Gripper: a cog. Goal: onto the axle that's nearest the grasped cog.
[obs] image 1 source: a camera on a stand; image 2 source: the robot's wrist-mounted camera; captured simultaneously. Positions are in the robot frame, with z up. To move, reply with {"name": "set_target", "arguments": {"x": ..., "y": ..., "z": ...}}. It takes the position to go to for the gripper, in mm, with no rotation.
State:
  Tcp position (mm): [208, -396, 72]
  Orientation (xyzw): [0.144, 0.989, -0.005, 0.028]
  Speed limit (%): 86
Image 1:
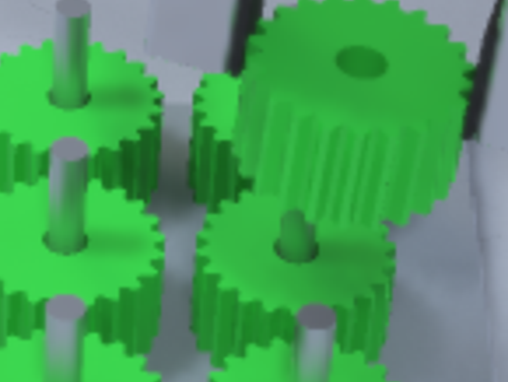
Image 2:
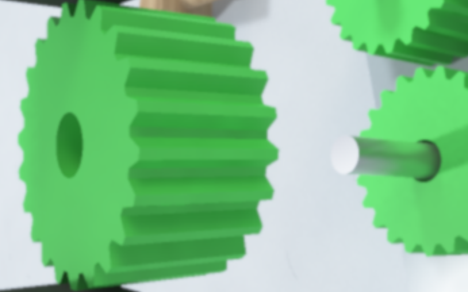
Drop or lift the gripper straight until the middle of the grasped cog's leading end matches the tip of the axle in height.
{"name": "set_target", "arguments": {"x": 208, "y": -396, "z": 46}}

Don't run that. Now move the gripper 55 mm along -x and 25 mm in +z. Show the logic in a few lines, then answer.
Now at [208, -396, 72]
Move by [-55, 0, 25]
x: 208 - 55 = 153
y: -396 + 0 = -396
z: 72 + 25 = 97
Answer: {"name": "set_target", "arguments": {"x": 153, "y": -396, "z": 97}}
